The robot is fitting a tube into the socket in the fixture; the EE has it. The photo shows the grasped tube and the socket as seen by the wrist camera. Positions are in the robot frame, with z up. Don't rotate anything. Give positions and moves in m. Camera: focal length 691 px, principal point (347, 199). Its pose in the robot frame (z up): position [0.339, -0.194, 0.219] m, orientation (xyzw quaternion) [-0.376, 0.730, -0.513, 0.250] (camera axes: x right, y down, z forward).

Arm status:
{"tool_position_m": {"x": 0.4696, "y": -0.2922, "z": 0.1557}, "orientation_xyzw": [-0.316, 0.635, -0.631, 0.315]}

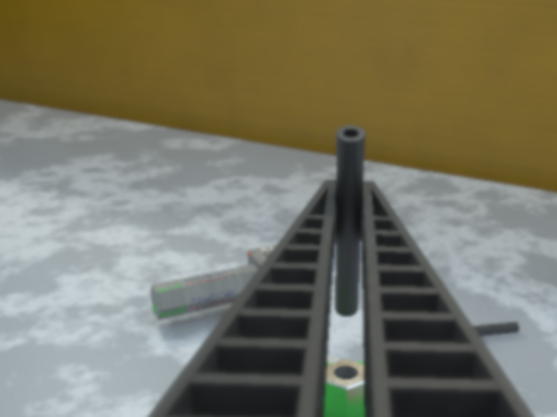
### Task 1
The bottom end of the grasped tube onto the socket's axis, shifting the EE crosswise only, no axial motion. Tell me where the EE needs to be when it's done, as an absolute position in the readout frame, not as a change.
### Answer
{"x": 0.4665, "y": -0.2901, "z": 0.1557}
